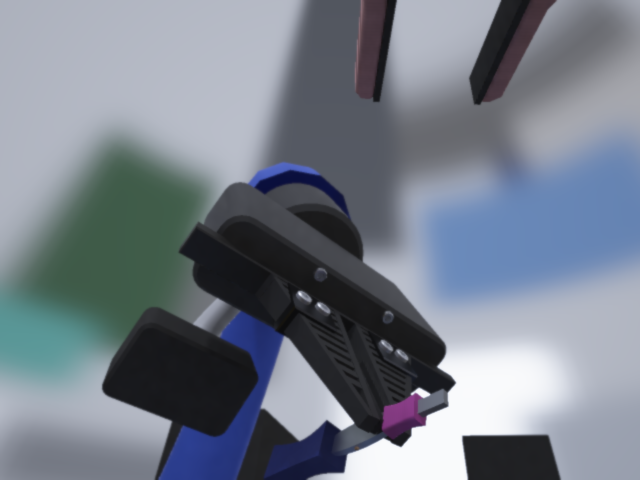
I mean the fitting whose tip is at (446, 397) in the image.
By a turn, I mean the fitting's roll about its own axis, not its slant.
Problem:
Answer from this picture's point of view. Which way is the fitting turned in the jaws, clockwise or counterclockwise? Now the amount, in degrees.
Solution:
Clockwise, 10.6 degrees
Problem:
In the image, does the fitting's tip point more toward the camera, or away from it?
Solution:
Toward
